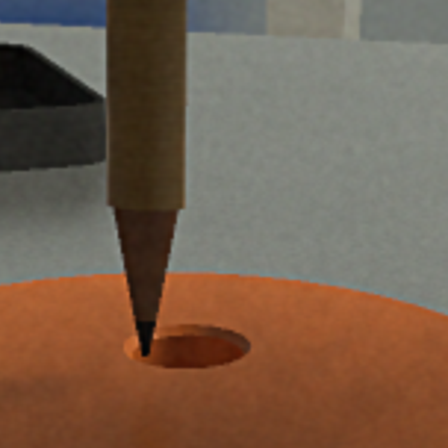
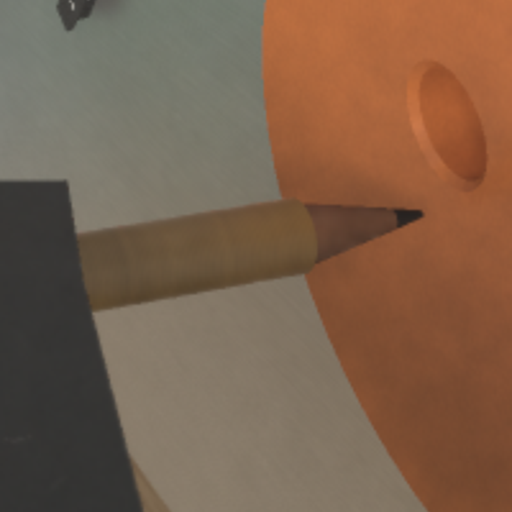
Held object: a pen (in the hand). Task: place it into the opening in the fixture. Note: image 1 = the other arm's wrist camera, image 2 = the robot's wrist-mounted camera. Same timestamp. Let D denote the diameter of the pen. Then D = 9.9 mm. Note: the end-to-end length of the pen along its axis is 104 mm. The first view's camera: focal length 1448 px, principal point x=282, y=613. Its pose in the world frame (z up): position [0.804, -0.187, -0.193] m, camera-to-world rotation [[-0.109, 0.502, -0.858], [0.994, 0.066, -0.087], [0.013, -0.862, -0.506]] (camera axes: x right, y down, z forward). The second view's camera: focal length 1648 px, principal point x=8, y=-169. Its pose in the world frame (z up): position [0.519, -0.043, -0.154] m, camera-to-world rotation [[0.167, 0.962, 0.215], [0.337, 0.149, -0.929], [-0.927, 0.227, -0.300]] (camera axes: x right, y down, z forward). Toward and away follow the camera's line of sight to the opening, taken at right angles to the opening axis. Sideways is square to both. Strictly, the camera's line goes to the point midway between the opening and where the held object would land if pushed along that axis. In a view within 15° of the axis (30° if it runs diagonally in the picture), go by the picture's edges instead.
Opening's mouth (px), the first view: x=187, y=345
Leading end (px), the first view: x=145, y=355
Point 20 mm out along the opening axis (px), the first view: x=184, y=202
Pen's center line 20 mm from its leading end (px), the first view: x=146, y=198
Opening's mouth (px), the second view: x=445, y=125
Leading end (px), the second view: x=421, y=214
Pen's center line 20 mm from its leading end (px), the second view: x=291, y=236
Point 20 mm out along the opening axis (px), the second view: x=313, y=169
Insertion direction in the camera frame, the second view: [0.93, -0.23, 0.30]
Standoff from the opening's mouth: 3.2 mm
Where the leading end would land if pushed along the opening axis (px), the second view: x=441, y=207
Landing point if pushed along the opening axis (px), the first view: x=146, y=378
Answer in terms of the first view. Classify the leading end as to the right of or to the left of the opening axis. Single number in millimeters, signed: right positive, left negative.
-5.7
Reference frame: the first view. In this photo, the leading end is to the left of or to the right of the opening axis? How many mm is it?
Left, 5.7 mm
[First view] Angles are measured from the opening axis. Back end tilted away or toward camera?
away
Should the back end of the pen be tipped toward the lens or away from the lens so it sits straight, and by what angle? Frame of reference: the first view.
Toward the lens, 9°
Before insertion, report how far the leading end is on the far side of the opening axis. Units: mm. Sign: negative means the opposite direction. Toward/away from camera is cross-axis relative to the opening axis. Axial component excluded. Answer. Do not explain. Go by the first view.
-12.2
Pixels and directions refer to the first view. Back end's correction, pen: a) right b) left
b
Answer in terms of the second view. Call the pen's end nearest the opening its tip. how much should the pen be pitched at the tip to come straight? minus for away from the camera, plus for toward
+5°
